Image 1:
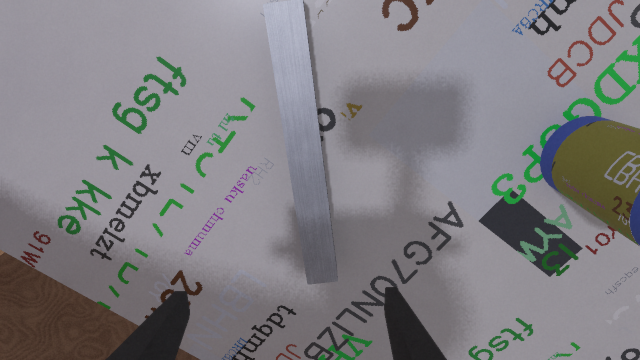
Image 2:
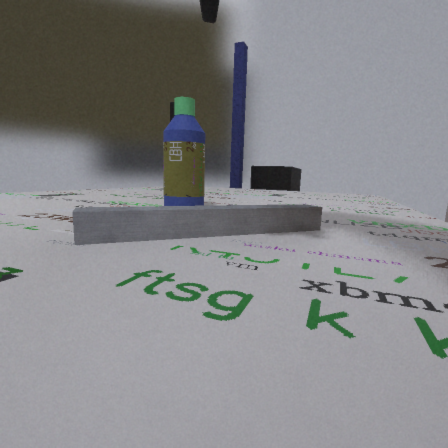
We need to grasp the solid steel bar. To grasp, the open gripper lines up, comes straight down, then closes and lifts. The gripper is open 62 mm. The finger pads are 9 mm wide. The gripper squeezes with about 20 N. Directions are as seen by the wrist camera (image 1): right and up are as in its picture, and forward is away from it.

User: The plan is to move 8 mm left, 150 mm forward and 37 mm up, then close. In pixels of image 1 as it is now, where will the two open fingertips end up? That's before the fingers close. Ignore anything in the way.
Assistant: (249, 182) and (338, 181)

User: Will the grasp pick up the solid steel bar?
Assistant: Yes

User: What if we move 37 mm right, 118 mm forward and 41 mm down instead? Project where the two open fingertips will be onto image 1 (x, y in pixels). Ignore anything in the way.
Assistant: (313, 310) and (414, 308)

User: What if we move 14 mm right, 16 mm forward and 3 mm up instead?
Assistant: (243, 280) and (417, 277)

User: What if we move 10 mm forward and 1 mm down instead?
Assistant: (198, 296) and (379, 293)

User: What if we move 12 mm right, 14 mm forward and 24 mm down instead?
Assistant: (235, 359) and (412, 356)

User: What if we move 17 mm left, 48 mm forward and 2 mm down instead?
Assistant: (186, 272) and (328, 270)

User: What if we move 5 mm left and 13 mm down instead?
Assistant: (173, 343) and (369, 339)

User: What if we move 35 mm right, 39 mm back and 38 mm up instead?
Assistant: (288, 183) and (574, 178)

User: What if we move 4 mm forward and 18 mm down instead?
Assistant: (192, 352) and (382, 348)
